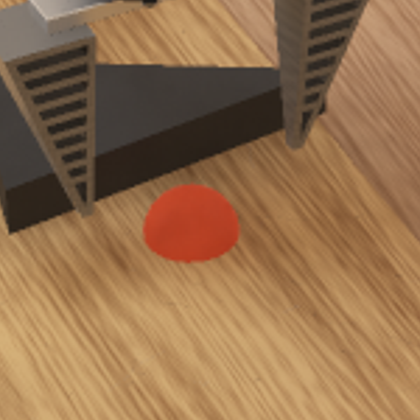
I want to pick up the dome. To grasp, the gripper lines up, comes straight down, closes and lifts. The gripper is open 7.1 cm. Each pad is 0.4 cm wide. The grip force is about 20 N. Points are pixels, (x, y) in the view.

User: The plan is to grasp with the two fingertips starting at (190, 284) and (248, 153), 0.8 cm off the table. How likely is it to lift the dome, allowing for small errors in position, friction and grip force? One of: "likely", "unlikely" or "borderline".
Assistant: unlikely
